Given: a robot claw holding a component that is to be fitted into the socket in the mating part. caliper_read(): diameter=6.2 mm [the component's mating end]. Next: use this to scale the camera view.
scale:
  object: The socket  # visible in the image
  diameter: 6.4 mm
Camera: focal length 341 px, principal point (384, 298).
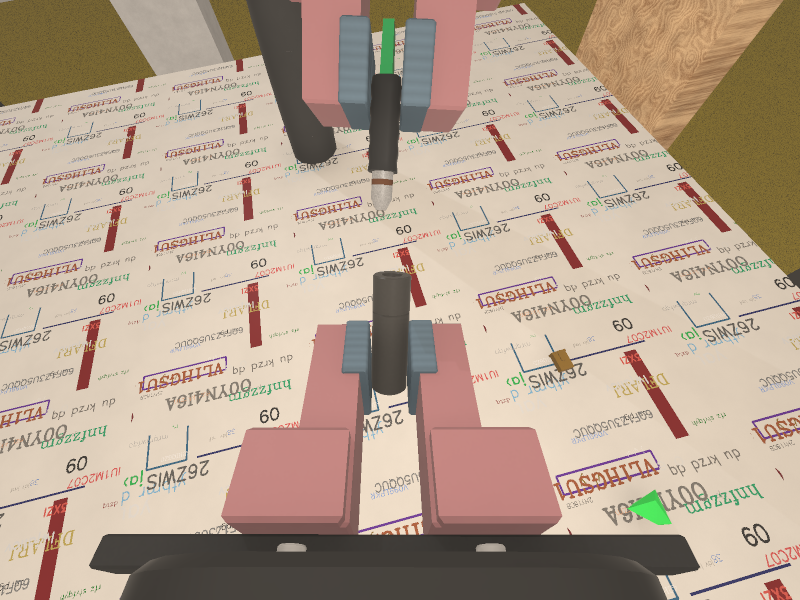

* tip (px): (380, 210)
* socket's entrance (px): (392, 274)
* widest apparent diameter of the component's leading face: 10 px
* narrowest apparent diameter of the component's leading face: 0 px
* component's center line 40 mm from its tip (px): (388, 57)
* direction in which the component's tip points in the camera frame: [-0.05, 0.97, 0.23]
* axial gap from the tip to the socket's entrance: 19.5 mm
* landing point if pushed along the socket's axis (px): (379, 274)
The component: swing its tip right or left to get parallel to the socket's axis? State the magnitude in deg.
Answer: right, 2 deg
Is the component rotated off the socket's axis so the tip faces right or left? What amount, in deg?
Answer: left, 2 deg
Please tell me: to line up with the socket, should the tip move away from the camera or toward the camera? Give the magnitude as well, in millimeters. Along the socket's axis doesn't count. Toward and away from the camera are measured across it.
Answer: away, 0.5 mm
